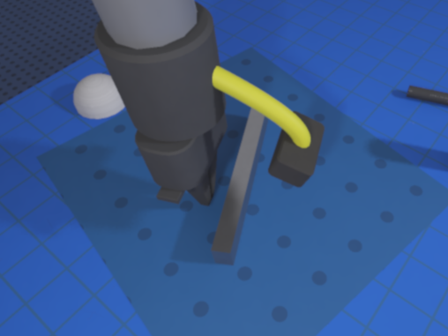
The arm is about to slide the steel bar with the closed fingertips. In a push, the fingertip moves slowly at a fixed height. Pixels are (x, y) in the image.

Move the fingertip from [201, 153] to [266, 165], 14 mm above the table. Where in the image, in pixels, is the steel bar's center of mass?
[244, 175]

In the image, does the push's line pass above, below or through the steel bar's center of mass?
Above it

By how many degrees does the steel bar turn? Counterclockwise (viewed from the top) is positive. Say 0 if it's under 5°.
-22
